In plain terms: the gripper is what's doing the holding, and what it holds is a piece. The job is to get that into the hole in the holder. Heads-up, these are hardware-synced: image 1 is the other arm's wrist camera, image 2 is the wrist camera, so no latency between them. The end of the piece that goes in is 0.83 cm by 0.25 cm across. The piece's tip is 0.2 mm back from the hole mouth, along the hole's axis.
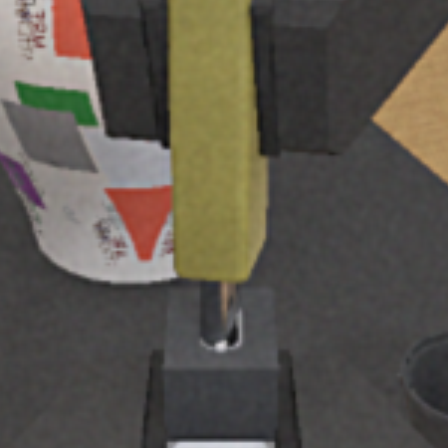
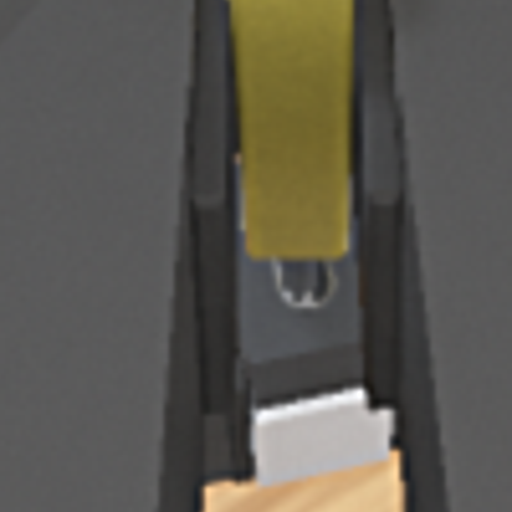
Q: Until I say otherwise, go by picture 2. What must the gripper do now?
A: Roll the piece 12° anticlockwise, as seen from its back end. Then guide it straight in.

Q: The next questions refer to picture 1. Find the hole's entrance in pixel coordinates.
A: [221, 326]

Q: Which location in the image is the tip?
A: [220, 325]

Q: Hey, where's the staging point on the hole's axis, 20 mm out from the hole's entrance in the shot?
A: [221, 122]

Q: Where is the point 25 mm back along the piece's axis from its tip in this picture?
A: [220, 63]

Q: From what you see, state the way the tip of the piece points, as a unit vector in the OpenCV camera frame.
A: [0.00, 0.83, 0.55]

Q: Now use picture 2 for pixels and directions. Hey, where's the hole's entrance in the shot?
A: [297, 248]

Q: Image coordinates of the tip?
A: [297, 246]

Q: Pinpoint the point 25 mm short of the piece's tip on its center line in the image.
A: [292, 49]

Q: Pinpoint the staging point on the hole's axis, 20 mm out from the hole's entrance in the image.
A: [293, 96]

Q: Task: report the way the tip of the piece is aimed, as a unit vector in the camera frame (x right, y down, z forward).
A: [0.02, 0.54, 0.84]

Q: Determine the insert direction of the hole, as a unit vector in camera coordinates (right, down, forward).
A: [0.02, 0.54, 0.84]

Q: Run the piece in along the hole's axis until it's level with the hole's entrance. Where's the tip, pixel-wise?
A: [297, 247]

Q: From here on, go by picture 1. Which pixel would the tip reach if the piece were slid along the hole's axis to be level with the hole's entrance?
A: [220, 326]
